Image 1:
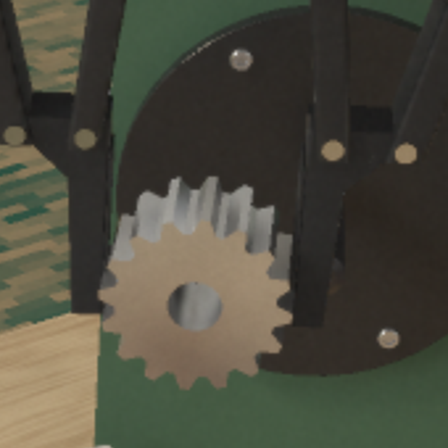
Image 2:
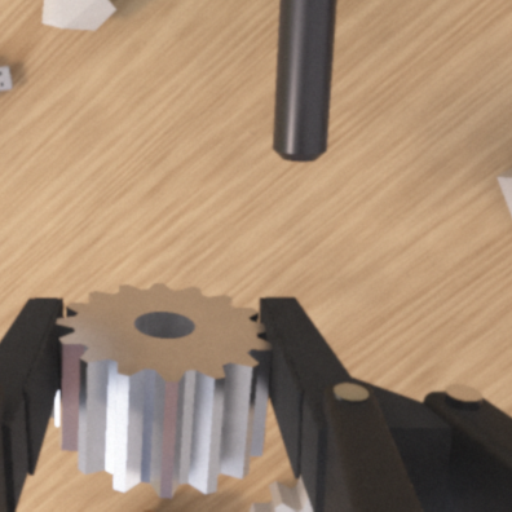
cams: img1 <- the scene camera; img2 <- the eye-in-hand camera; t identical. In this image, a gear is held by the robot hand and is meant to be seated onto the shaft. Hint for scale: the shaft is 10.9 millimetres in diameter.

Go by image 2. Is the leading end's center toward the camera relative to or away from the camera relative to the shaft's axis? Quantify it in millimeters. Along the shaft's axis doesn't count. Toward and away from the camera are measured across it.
Toward, 20.5 mm
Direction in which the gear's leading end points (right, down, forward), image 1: [0.21, -0.50, 0.84]
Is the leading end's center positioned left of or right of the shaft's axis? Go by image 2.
Left
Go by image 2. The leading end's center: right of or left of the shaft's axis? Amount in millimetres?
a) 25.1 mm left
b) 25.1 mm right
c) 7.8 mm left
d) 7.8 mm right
a
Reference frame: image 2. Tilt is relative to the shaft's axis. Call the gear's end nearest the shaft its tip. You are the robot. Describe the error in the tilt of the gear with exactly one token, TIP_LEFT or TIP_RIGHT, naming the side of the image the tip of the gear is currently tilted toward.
TIP_RIGHT
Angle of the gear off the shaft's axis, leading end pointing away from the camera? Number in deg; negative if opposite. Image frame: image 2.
-1
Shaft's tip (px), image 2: (298, 158)
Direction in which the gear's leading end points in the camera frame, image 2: [0.03, -0.97, -0.24]
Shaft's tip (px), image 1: (321, 278)
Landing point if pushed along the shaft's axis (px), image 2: (166, 174)
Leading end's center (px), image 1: (202, 260)
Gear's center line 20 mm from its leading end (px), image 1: (195, 302)
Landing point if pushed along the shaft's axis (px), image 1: (207, 204)
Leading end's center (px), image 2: (164, 324)
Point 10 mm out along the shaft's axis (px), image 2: (296, 205)
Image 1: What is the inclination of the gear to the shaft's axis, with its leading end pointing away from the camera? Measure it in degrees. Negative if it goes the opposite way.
-1
